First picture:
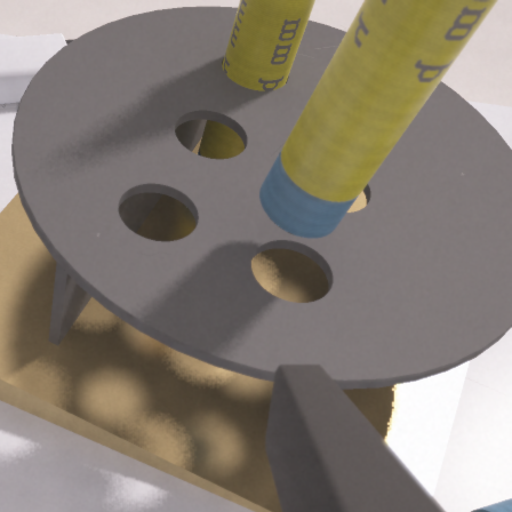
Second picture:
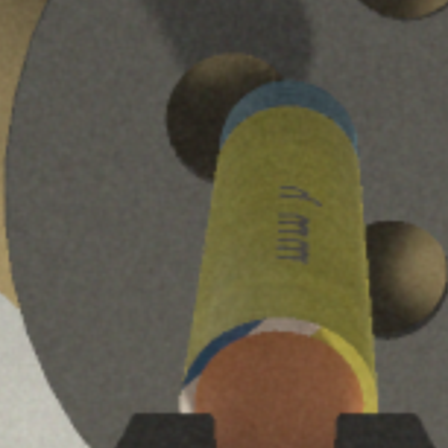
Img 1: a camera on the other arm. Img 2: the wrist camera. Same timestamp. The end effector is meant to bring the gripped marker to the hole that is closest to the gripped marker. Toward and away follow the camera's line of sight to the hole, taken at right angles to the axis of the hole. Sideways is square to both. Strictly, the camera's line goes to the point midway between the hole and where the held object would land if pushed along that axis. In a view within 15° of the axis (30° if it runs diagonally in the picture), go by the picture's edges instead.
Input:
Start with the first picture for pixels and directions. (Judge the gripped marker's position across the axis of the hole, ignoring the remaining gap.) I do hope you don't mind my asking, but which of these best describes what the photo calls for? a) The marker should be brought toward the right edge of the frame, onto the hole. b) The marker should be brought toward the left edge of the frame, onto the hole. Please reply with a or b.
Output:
a
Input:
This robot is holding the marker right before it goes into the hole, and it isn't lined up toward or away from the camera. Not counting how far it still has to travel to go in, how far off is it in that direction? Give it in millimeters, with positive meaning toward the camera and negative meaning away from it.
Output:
-5.6 mm
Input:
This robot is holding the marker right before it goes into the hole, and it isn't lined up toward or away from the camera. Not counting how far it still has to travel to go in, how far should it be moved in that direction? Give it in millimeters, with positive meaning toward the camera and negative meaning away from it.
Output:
+5.6 mm
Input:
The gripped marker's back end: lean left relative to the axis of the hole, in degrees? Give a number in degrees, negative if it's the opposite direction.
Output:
-7
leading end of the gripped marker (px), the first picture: [297, 208]
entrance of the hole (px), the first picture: [292, 270]
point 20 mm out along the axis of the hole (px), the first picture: [324, 204]
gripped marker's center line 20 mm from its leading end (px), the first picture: [342, 137]
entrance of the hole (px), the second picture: [232, 121]
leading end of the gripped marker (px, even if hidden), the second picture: [289, 145]
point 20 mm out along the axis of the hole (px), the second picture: [238, 156]
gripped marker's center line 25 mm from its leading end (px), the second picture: [286, 213]
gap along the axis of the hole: 12.0 mm
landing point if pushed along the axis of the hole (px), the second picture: [283, 125]
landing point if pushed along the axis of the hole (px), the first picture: [280, 247]
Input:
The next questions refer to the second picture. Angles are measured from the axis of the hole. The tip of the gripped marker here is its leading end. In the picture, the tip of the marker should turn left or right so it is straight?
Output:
left
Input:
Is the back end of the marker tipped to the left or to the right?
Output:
left
